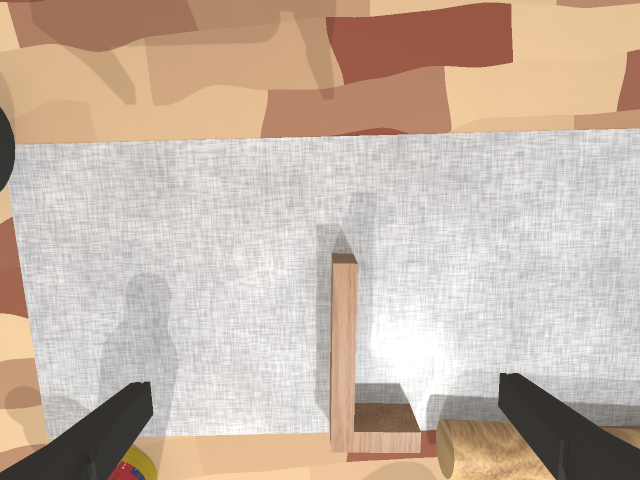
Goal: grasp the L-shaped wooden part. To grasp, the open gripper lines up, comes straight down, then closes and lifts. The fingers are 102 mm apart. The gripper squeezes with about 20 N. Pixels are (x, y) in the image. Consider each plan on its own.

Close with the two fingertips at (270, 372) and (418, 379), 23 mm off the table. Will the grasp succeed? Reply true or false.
true

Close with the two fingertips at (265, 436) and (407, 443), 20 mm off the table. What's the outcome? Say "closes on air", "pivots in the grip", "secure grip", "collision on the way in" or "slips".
collision on the way in

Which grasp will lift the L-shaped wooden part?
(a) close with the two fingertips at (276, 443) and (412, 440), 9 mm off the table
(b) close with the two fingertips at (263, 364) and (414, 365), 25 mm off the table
(b)

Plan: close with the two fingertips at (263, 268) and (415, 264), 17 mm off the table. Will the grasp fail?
No.

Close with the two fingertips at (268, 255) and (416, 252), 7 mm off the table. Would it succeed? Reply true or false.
true

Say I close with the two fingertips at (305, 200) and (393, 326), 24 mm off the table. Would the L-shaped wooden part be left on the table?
Yes.

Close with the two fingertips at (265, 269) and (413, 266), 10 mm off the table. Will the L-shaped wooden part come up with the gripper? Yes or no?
Yes

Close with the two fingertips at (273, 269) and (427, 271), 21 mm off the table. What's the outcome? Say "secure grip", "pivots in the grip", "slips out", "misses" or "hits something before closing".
secure grip
